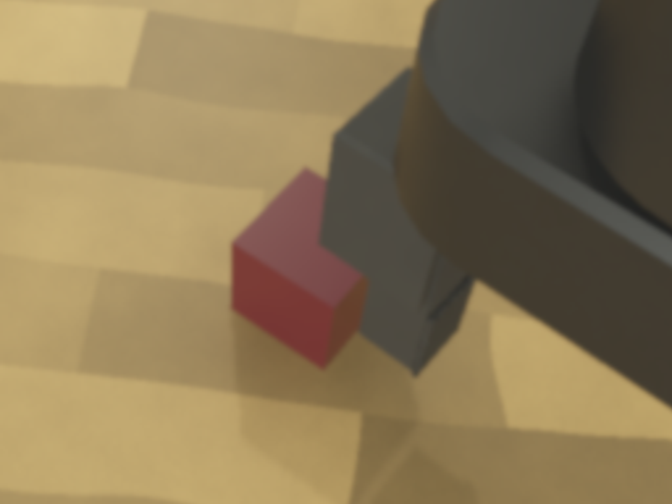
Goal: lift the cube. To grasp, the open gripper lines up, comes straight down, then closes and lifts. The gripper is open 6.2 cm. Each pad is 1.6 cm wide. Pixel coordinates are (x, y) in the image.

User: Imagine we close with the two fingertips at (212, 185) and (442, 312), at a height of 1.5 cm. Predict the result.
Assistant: It's held firmly, and lifts cleanly.
